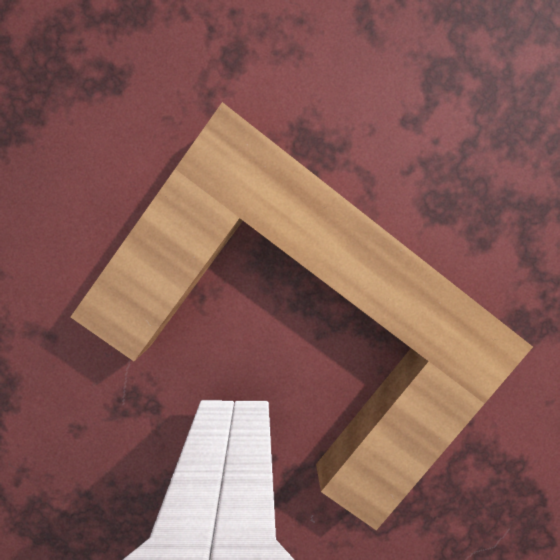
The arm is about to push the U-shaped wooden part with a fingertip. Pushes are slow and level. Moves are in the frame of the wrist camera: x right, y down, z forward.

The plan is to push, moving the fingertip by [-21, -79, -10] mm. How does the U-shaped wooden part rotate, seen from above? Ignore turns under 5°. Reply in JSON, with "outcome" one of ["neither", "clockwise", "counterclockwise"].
{"outcome": "clockwise"}

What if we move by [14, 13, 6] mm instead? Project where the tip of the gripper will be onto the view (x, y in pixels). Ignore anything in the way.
[284, 462]
